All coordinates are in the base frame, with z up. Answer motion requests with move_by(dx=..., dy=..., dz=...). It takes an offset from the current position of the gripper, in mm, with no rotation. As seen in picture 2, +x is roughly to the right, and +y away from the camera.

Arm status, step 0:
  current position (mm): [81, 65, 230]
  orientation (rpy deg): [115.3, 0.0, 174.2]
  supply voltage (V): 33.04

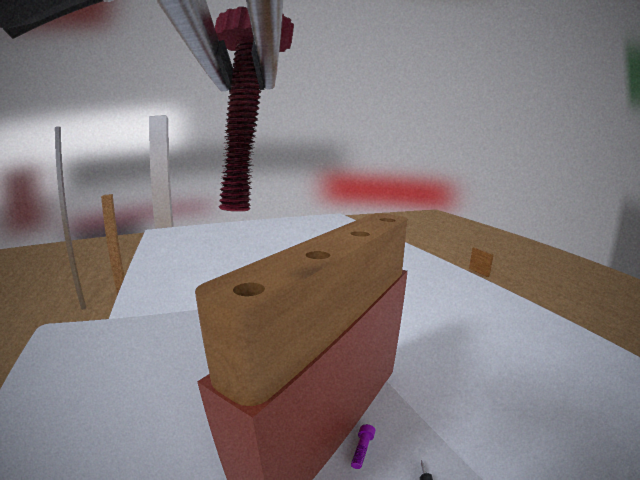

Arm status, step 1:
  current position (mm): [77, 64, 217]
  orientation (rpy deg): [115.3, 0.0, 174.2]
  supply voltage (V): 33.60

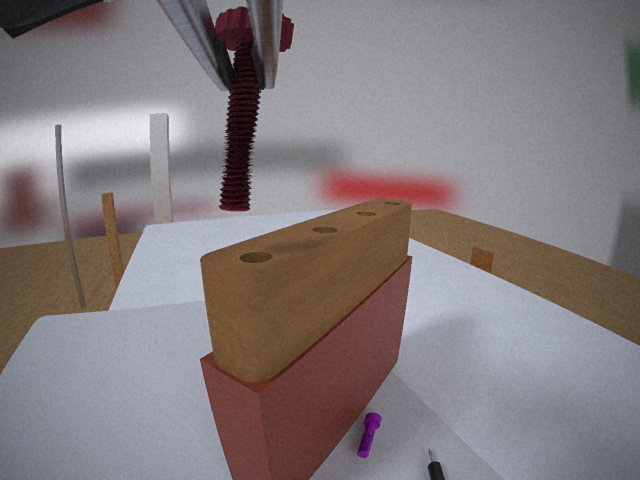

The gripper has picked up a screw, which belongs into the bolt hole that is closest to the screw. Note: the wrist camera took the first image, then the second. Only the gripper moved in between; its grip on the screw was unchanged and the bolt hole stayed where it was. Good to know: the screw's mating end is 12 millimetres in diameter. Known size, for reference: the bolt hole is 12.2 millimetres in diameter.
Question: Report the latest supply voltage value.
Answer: 33.60 V
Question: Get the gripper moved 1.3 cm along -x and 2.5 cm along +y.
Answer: move_by(dx=-13, dy=25, dz=0)
